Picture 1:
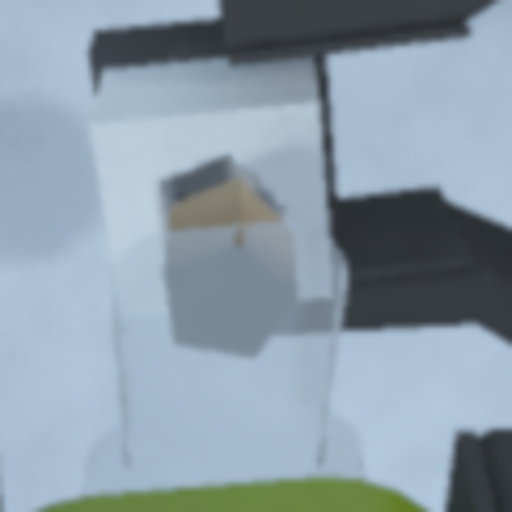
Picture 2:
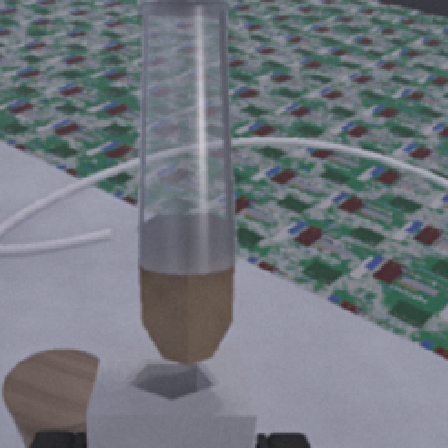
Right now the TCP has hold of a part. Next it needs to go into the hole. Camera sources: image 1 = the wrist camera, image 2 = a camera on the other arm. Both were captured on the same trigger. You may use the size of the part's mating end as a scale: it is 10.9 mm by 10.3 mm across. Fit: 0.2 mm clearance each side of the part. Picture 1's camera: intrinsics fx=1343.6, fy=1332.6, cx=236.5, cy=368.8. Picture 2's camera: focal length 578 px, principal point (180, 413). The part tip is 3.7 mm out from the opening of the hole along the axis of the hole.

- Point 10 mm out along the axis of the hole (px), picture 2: (172, 302)
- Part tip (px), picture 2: (187, 354)
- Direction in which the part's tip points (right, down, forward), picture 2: [0.02, 0.86, 0.51]
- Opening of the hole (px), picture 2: (171, 375)
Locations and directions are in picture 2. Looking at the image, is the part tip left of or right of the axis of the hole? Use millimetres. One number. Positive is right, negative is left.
1.9
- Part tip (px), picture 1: (228, 211)
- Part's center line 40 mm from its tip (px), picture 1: (223, 492)
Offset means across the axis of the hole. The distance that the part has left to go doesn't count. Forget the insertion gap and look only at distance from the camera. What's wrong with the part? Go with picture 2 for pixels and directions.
Too close to the camera.
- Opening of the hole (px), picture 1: (215, 214)
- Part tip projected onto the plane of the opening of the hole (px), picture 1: (228, 193)
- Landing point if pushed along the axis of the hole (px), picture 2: (186, 380)
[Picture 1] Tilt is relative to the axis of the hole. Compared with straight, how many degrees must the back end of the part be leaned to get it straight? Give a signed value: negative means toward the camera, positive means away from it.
-2°
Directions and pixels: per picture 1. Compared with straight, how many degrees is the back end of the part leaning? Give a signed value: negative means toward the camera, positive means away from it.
+2°
